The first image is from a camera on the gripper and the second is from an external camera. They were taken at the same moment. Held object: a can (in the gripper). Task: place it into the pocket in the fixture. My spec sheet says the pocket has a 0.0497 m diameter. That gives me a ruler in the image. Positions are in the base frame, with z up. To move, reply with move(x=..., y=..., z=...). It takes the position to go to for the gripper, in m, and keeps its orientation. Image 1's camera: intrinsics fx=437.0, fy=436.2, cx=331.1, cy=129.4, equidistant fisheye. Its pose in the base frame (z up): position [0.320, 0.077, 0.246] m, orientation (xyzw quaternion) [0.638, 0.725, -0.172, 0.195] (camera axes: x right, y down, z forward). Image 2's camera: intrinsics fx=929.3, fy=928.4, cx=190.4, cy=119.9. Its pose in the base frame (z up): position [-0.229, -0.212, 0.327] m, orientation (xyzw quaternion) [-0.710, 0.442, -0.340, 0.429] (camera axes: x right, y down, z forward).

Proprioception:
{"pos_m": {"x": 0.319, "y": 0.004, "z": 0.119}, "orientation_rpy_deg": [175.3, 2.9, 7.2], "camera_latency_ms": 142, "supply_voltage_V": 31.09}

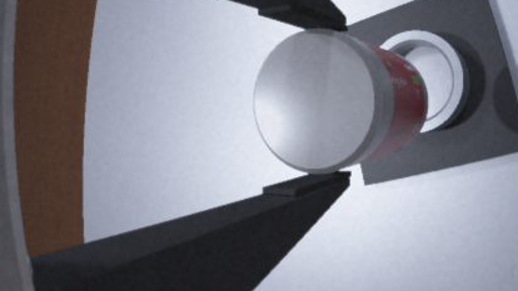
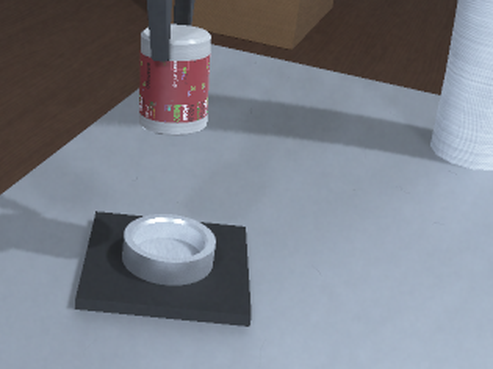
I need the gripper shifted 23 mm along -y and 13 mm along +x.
move(x=0.332, y=-0.019, z=0.119)
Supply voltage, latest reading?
31.09 V
